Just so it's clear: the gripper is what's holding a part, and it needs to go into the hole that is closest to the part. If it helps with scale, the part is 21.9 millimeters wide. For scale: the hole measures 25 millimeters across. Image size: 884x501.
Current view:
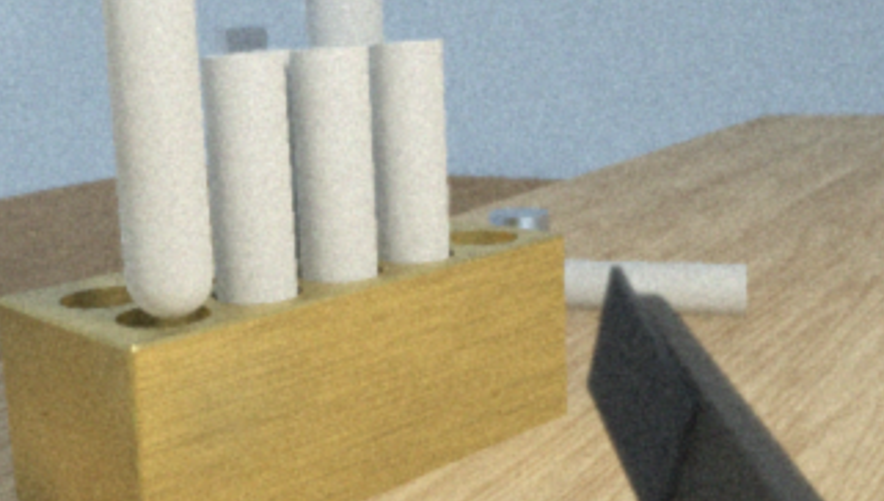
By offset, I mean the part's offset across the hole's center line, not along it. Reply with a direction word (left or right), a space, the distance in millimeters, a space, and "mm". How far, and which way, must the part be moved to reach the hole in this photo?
left 2.2 mm
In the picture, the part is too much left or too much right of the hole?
Too much right
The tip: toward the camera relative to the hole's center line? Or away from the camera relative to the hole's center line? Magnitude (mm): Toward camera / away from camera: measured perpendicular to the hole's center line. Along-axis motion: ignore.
Unclear from this view: probably between 10.0 mm toward and 2.0 mm away. A closer look or another angle would help.
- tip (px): [172, 316]
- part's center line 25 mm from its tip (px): [164, 217]
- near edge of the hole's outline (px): [164, 328]
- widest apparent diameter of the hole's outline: 98 px
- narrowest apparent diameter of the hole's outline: 25 px
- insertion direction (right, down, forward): [0.06, 0.99, 0.15]
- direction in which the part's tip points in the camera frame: [0.06, 0.99, 0.15]
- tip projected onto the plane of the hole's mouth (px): [172, 321]
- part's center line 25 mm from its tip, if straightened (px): [164, 217]
